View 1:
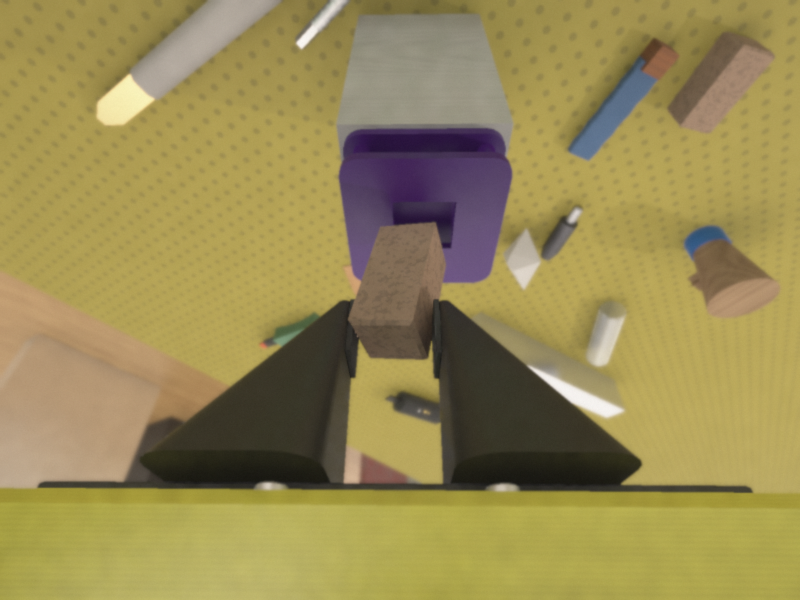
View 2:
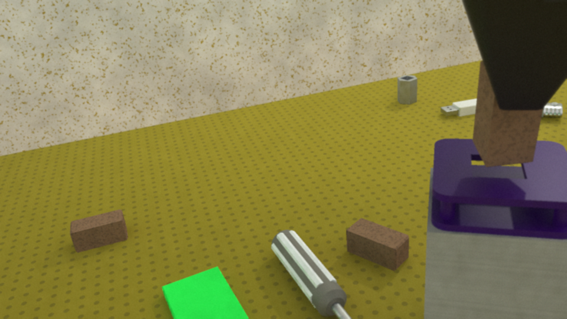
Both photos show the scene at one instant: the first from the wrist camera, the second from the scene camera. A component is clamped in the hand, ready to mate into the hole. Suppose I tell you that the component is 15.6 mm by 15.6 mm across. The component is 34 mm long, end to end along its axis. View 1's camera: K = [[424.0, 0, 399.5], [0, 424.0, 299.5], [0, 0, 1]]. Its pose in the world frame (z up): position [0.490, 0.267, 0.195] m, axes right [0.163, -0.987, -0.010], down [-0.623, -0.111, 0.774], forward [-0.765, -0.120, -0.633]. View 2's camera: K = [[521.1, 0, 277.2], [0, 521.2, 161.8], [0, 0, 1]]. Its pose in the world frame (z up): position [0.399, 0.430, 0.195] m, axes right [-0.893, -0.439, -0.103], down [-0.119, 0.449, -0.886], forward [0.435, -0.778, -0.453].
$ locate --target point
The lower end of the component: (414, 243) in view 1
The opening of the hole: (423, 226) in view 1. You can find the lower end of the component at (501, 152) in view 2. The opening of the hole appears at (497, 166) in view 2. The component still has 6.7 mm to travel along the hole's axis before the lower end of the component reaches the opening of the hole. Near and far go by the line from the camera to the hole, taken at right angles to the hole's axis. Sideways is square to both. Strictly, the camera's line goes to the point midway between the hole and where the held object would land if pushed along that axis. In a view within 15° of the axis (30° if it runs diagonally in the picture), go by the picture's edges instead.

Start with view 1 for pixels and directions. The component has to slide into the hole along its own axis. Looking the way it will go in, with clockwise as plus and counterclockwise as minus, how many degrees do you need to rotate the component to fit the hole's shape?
+15°
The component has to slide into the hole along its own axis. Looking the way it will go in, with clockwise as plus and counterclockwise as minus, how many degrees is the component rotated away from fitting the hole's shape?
-15°
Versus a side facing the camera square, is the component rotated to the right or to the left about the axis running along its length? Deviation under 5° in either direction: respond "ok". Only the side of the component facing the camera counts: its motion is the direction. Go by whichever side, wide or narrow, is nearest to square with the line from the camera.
left
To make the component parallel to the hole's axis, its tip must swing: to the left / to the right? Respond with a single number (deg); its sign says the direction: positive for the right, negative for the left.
-11
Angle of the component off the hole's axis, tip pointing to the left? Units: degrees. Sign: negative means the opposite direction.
-11
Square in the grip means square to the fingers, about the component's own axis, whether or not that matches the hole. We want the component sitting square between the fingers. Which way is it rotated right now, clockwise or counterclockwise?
Right now it's rotated counterclockwise, by 15°.
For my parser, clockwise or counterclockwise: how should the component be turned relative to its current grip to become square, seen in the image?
clockwise
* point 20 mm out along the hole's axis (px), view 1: (425, 277)
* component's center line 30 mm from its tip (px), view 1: (392, 329)
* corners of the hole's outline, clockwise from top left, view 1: (392, 202), (456, 202), (451, 248), (393, 248)
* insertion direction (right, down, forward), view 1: [0.01, -0.77, 0.63]
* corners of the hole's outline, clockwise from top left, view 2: (470, 154), (521, 155), (527, 179), (472, 176)
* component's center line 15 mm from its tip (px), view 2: (506, 117)
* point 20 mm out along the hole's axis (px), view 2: (502, 115)
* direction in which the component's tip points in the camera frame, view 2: [0.15, 0.78, 0.61]
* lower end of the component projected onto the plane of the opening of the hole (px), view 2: (499, 169)
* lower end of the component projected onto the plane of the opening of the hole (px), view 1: (414, 228)
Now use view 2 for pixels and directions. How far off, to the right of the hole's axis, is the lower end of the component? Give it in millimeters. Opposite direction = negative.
0.8
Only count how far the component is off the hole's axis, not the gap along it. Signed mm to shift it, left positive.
0.8 mm
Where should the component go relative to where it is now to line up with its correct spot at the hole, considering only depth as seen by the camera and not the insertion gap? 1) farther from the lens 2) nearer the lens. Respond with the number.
1
